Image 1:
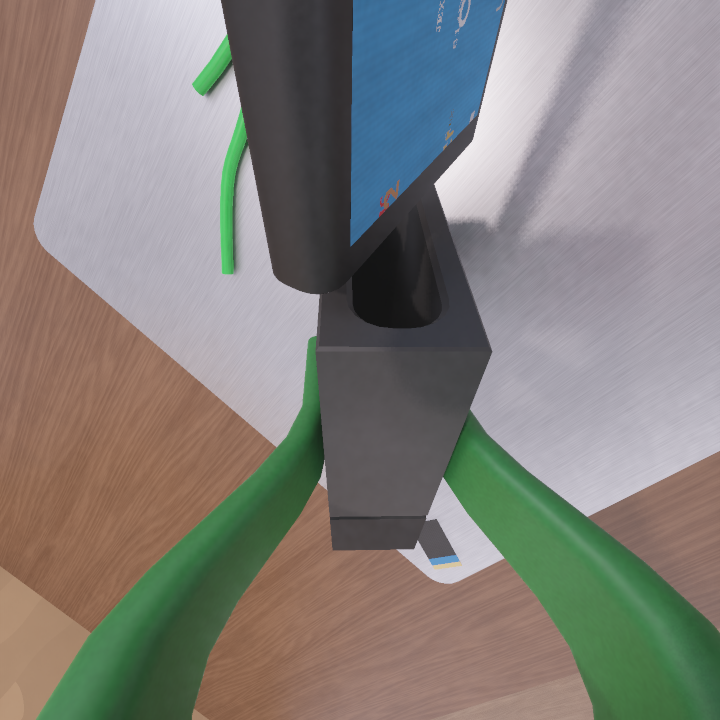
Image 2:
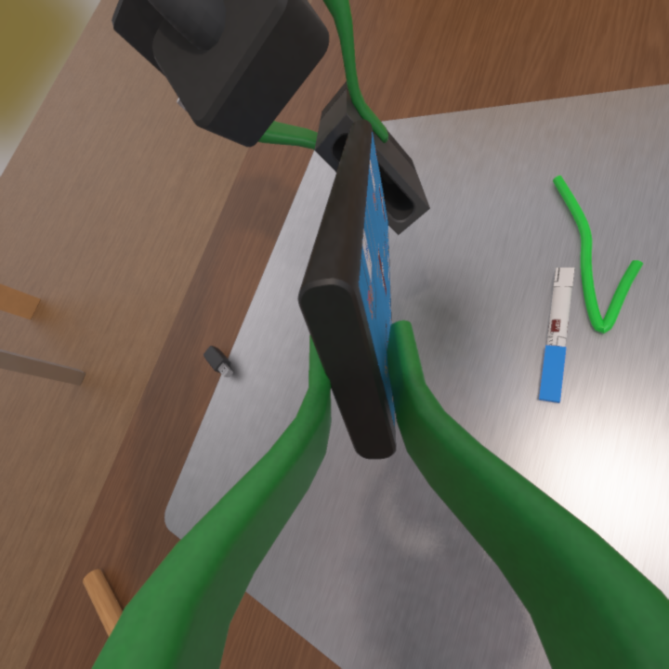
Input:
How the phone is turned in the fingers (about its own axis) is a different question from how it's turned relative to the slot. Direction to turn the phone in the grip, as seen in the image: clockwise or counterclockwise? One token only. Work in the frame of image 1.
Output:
clockwise
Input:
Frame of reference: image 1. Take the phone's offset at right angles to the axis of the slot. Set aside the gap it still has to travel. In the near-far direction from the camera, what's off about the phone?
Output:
It's too near the camera.
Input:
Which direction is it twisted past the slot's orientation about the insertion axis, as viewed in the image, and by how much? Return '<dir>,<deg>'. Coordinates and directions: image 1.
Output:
clockwise,31
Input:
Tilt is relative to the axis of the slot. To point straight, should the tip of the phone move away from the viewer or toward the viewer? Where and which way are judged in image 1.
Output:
toward
